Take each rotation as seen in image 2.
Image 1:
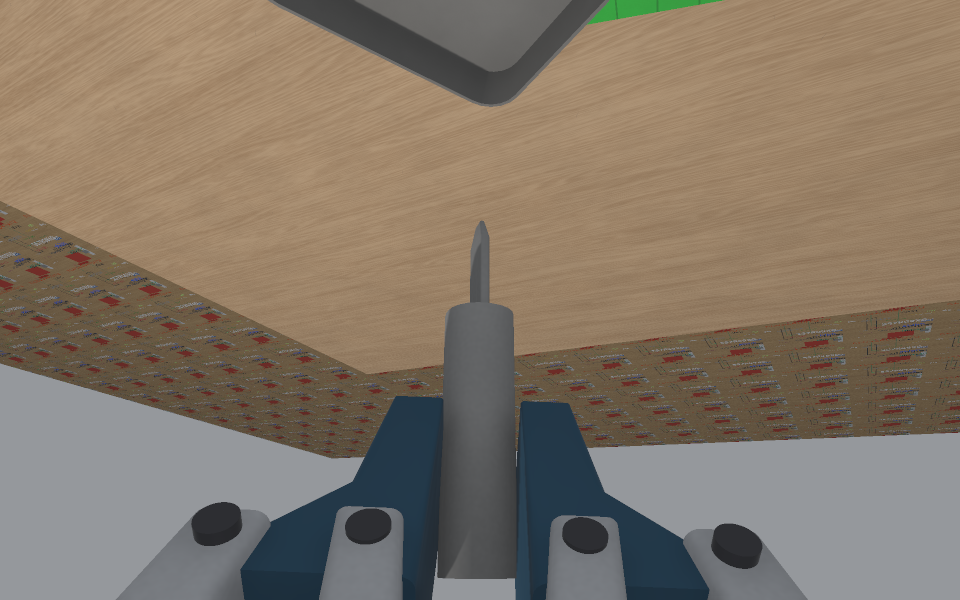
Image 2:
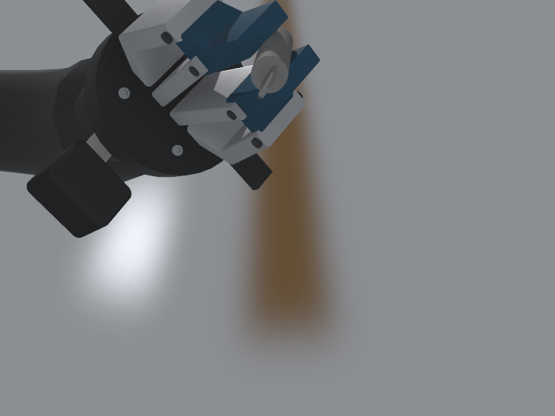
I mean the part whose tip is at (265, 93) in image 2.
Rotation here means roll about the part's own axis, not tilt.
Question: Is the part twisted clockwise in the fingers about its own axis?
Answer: No
